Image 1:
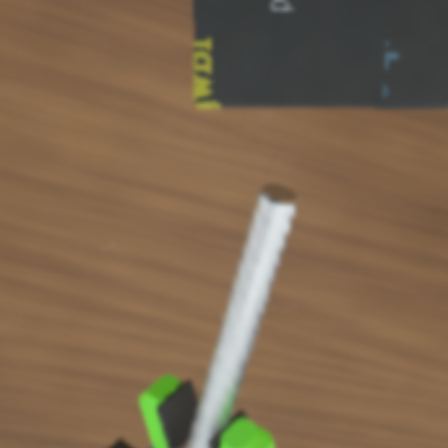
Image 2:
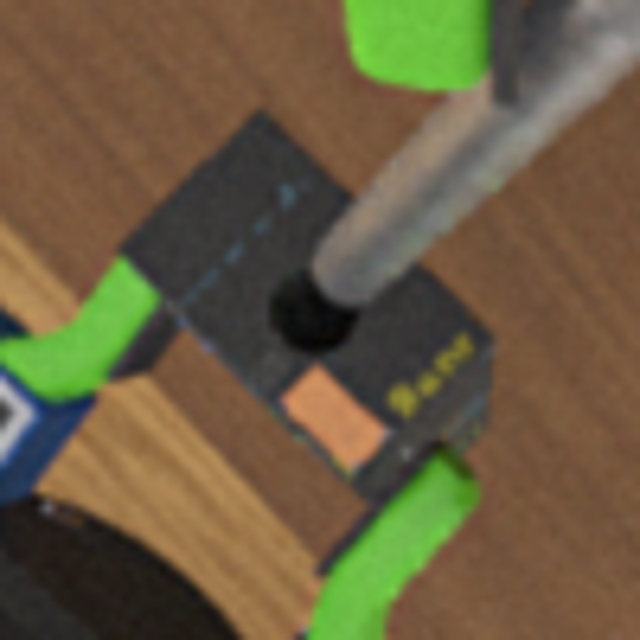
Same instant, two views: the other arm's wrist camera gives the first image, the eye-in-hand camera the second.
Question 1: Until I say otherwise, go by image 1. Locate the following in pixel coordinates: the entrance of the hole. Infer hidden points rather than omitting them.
[302, 103]
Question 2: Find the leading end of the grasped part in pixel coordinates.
[279, 192]
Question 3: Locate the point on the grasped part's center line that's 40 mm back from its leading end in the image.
[217, 402]
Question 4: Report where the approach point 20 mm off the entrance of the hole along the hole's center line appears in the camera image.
[300, 250]
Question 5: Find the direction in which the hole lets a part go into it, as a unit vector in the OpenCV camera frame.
[0.01, -0.99, -0.15]
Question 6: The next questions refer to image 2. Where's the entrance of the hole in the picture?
[315, 310]
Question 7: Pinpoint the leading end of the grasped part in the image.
[348, 269]
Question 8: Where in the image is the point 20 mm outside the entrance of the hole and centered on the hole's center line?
[284, 246]
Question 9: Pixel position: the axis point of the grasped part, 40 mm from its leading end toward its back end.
[534, 80]
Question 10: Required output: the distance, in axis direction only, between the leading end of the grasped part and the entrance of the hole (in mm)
12.6 mm
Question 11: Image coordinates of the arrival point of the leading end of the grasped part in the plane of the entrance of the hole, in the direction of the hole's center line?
[361, 307]
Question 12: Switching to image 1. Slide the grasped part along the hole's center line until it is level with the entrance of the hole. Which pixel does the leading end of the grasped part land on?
[280, 101]
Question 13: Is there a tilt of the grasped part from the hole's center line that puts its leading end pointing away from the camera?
no
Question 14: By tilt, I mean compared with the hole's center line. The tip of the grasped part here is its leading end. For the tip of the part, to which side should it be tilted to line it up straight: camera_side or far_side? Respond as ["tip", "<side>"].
["tip", "far_side"]
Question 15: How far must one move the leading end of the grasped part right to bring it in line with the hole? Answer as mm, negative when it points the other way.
2.9
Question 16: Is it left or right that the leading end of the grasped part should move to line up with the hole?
right
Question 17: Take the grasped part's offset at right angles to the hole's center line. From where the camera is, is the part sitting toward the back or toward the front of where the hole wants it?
back
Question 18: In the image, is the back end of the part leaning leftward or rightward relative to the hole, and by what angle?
Leftward, 15°
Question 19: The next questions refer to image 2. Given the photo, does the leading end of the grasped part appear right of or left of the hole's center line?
right
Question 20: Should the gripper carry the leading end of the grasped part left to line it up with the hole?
yes
